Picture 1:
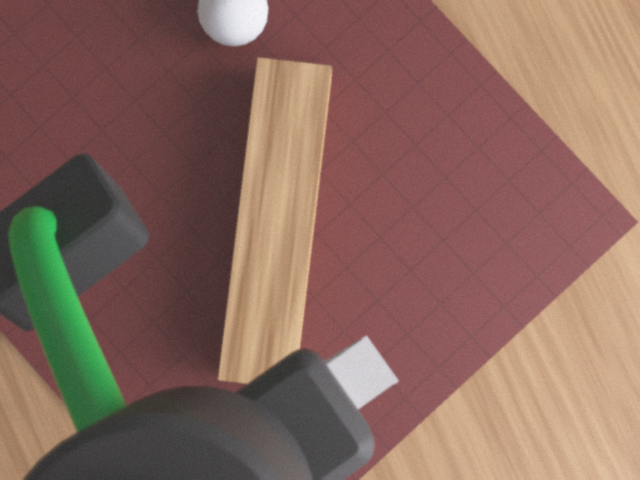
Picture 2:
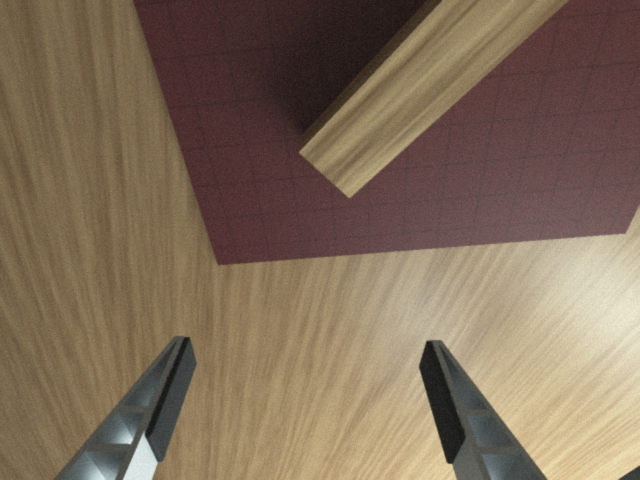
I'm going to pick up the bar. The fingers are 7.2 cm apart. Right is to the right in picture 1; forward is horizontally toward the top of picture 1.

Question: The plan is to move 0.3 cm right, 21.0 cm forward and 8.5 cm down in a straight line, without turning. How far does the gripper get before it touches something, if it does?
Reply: All the way
